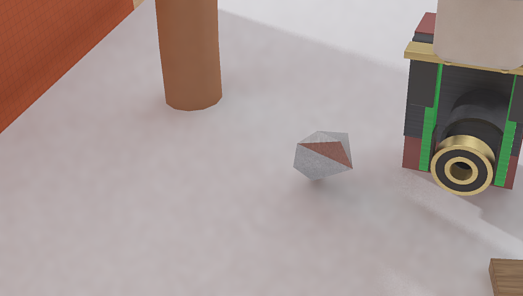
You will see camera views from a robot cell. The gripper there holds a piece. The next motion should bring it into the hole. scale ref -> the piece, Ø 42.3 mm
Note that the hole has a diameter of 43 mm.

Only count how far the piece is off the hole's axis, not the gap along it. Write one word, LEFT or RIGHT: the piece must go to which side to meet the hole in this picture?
RIGHT
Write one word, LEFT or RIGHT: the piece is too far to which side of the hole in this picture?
LEFT
